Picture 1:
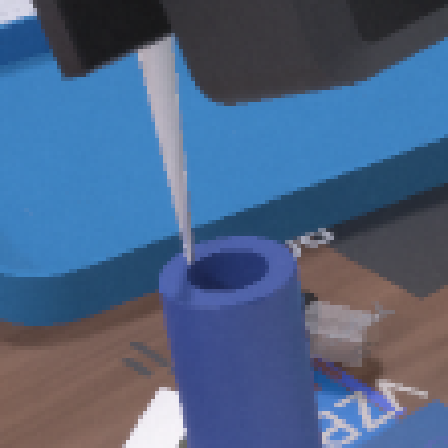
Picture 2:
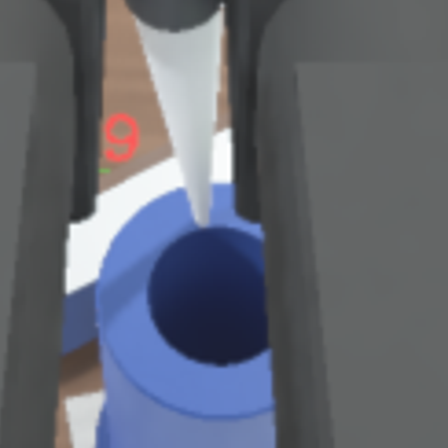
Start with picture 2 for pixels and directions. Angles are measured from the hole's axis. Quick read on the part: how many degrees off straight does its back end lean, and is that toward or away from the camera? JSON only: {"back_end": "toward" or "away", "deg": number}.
{"back_end": "toward", "deg": 4}

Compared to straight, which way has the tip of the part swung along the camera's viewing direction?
Away from the camera

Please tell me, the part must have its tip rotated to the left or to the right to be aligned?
To the left.

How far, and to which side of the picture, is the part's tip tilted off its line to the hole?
3° to the right

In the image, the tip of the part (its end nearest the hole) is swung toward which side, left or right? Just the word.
right

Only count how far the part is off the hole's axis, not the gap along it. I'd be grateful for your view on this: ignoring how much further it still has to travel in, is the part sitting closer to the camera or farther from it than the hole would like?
farther

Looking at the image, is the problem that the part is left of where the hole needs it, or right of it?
It's left of it.

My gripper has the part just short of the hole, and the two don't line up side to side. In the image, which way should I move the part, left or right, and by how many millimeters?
Right, 2.1 mm
